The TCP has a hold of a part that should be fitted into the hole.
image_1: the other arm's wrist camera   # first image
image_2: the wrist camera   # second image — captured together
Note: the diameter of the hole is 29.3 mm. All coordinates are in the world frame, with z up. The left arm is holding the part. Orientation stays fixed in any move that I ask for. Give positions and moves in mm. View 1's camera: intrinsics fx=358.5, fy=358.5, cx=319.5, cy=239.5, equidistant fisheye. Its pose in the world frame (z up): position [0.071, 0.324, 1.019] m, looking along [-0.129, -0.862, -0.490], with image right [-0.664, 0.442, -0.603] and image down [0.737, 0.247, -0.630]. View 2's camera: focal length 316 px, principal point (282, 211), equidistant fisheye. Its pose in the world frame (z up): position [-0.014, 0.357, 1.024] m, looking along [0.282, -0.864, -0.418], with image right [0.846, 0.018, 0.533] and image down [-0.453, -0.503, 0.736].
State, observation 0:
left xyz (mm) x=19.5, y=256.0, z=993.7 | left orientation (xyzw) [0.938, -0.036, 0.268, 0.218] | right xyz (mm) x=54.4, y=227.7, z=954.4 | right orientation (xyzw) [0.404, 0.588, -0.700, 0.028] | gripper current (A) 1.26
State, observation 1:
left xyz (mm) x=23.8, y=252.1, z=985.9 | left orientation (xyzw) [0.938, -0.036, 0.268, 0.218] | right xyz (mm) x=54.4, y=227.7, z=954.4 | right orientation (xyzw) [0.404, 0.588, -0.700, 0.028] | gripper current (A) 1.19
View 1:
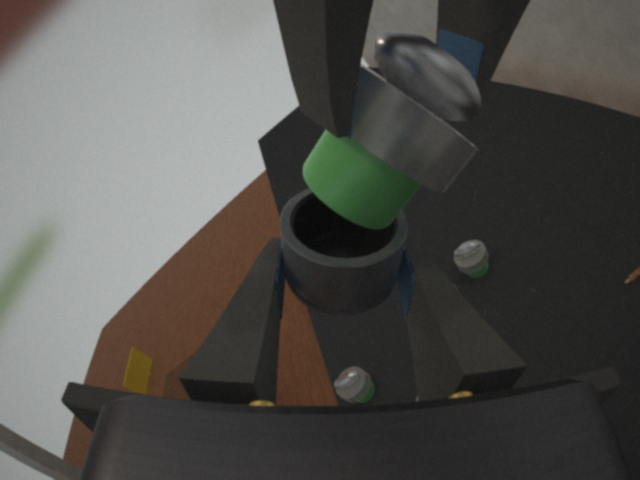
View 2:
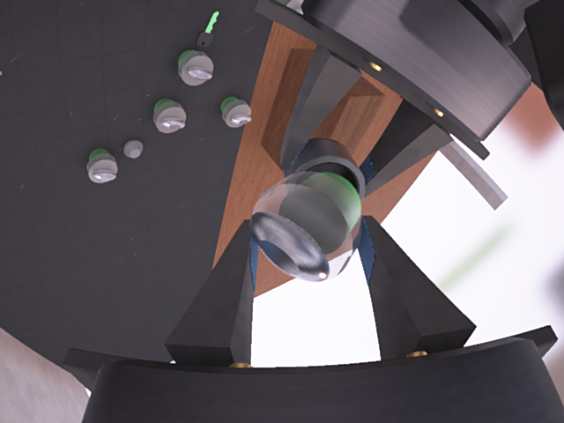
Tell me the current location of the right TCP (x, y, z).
x=54.4, y=227.7, z=954.4

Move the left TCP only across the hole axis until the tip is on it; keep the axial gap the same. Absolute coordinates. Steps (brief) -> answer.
Now at x=23.8, y=252.1, z=985.9
Move by x=-0.1, y=-0.3, z=0.1
x: 23.8 - 0.1 = 23.7
y: 252.1 - 0.3 = 251.8
z: 985.9 + 0.1 = 986.0
Answer: x=23.7, y=251.8, z=986.0
